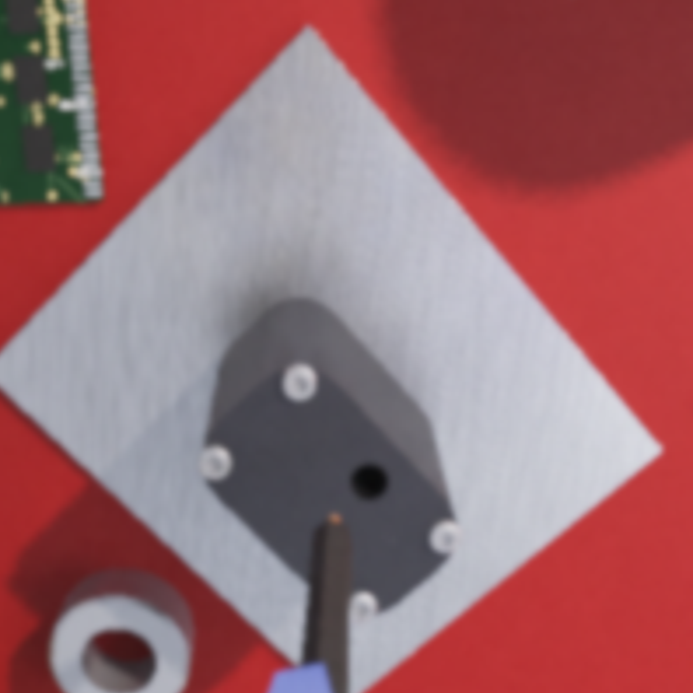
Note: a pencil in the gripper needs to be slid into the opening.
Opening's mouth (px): (369, 482)
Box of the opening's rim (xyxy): [350, 463, 388, 500]
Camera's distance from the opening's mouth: 29.5 cm
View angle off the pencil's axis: 15°
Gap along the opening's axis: 17 mm
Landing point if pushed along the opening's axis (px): (332, 486)
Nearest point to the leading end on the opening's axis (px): (372, 511)
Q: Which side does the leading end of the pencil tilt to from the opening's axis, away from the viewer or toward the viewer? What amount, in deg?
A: 7° away
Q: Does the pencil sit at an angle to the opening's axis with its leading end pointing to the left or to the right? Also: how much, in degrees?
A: 1° right
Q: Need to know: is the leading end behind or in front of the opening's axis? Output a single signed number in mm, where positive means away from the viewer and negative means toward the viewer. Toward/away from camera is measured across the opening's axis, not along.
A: 0
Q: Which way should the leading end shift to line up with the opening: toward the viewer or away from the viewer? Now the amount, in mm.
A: 0 mm
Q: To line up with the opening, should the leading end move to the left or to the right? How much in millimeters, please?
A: 8 mm right
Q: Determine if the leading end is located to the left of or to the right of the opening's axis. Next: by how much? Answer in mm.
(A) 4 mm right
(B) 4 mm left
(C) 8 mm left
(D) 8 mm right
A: C
